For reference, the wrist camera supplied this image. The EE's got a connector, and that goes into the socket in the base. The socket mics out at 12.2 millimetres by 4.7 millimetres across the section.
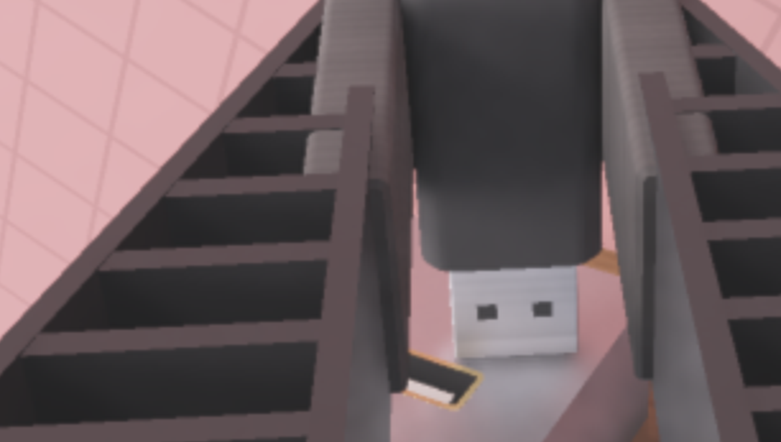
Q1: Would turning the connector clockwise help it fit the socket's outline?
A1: Yes.
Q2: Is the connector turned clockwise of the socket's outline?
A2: No.
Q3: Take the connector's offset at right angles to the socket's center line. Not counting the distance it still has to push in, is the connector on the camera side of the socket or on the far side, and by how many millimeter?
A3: On the far side, 3 mm.
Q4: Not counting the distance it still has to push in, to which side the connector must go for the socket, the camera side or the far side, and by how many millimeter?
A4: To the camera side, 3 mm.
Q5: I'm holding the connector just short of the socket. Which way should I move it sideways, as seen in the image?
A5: Left.
